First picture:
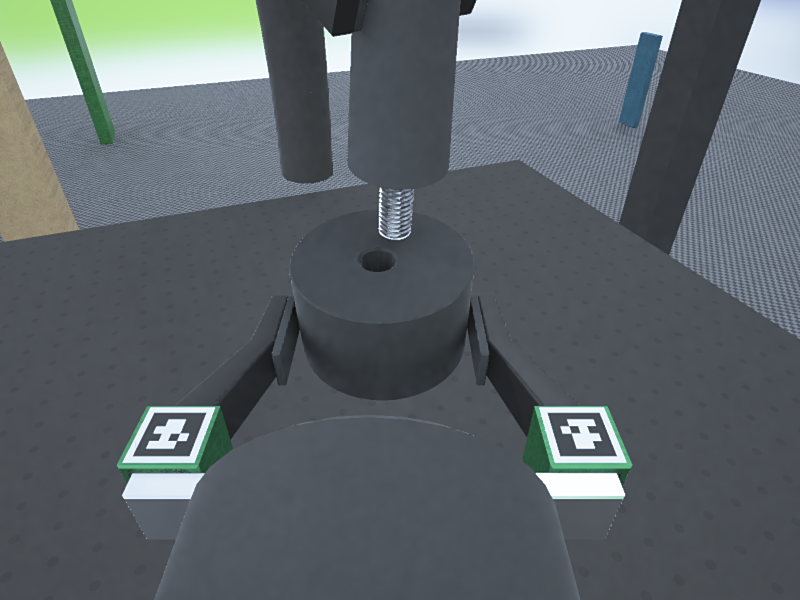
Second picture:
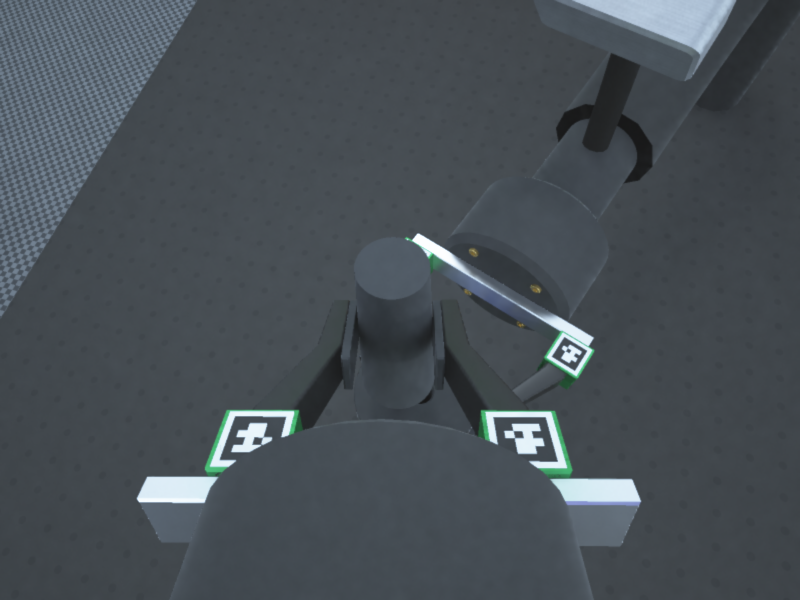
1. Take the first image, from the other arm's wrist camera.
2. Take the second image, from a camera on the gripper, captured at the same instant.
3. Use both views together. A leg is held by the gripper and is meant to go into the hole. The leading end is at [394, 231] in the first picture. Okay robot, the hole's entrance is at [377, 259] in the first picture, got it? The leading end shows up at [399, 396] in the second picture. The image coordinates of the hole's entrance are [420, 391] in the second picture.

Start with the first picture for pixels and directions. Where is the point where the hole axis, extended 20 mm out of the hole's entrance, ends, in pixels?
[375, 200]

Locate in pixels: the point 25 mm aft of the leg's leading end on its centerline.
[398, 155]

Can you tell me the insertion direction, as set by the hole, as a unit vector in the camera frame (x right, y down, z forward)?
[0.00, 0.74, 0.67]

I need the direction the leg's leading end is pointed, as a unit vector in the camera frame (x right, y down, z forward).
[-0.05, 0.72, 0.69]

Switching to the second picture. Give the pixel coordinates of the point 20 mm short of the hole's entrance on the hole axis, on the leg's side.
[422, 374]

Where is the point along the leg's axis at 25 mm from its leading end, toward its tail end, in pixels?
[398, 372]

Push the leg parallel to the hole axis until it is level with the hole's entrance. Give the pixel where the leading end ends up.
[399, 399]

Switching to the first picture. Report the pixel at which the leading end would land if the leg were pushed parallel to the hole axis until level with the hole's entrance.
[394, 242]

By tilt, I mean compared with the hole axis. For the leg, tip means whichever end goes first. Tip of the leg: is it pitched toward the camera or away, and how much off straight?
Away, 2°

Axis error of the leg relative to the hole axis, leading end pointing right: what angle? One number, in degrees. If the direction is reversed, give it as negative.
-3

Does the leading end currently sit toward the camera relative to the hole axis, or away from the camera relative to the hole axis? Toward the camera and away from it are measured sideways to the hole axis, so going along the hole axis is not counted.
away
